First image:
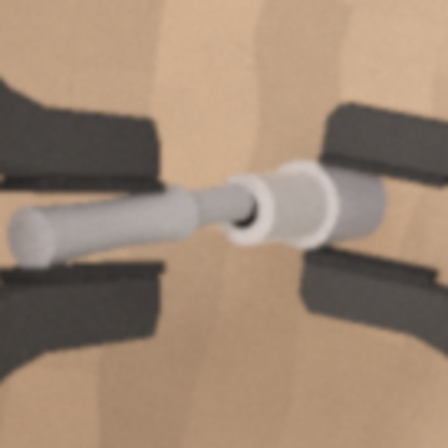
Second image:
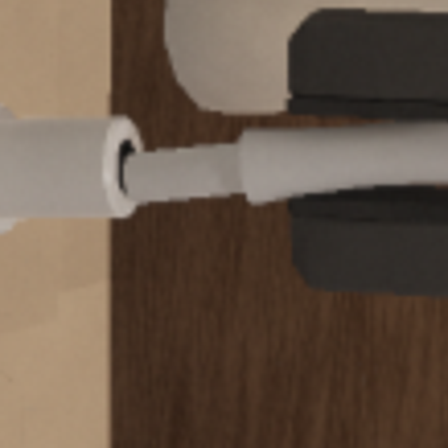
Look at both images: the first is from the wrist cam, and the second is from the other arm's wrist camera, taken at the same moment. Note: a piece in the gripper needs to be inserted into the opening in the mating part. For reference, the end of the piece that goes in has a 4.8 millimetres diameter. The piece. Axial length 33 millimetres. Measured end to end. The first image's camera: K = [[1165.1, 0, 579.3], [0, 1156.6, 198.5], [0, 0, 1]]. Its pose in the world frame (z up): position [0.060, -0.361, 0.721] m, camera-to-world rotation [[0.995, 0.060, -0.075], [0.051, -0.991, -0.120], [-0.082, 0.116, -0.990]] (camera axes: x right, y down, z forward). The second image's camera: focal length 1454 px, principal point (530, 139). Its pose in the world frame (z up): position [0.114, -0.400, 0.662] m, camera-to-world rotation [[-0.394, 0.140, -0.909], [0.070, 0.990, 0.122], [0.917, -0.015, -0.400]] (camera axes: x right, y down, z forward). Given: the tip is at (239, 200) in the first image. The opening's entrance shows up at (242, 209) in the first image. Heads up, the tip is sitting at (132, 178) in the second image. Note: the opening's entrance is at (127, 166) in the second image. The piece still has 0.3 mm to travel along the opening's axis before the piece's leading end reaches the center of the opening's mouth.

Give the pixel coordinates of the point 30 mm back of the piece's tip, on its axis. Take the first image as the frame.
(53, 235)

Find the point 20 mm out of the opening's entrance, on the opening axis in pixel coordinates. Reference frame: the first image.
(131, 219)

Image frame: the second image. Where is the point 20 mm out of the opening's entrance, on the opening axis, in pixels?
(332, 163)

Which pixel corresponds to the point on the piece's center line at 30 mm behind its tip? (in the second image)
(440, 148)

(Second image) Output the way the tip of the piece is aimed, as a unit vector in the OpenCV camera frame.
[-0.99, 0.10, 0.07]

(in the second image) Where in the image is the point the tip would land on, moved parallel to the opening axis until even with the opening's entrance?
(128, 178)

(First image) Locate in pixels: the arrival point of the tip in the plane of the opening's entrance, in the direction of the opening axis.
(241, 200)

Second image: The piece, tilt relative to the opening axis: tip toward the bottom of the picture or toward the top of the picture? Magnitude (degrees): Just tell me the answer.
down, 5°

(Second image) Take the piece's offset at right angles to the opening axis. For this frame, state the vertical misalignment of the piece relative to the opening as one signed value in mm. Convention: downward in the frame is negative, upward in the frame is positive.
-1 mm

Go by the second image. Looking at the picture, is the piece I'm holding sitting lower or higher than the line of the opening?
lower
